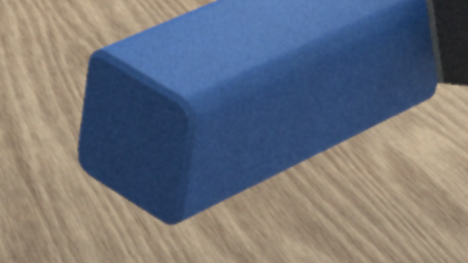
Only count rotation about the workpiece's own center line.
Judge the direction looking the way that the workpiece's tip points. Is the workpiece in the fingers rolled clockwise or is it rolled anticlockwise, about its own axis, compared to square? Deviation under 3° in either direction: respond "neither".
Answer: Anticlockwise

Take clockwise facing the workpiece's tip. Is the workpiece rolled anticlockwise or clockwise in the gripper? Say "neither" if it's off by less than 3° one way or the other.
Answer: Clockwise

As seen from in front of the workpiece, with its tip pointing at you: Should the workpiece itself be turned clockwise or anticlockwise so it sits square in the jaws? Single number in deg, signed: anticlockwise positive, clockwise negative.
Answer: 20
